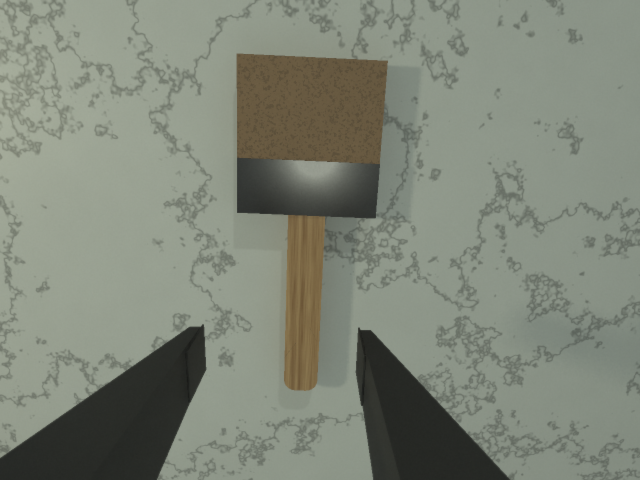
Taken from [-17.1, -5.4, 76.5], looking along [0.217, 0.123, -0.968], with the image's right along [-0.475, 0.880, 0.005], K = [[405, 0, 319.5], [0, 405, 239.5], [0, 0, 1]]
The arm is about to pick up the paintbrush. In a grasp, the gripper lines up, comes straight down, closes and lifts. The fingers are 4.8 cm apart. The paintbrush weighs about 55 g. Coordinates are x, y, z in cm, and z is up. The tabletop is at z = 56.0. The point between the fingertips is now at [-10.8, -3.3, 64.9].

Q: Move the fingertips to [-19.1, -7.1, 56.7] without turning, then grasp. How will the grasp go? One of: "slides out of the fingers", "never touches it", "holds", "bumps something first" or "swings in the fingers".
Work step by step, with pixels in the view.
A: Open fingertips: [253, 74] and [358, 77]
Their height above the table: 0.7 cm
Way in: a finger hits the paintbrush at [360, 59].
Answer: bumps something first

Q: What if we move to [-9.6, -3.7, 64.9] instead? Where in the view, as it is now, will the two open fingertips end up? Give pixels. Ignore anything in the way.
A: [180, 371] and [329, 374]

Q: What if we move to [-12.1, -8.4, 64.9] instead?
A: [65, 238] and [228, 242]

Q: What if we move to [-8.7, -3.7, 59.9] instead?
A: [208, 322] and [315, 325]

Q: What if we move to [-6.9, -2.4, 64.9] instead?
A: [182, 448] and [323, 451]
